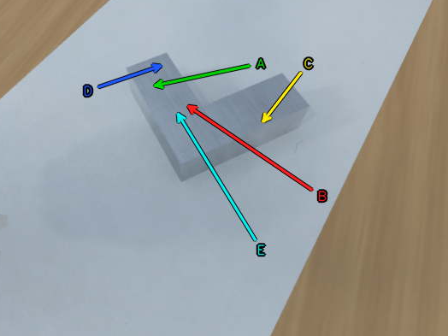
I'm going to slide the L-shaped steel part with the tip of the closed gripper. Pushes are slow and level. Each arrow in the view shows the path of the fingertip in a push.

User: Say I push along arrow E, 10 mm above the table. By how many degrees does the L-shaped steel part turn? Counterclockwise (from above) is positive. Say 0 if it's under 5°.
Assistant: -37
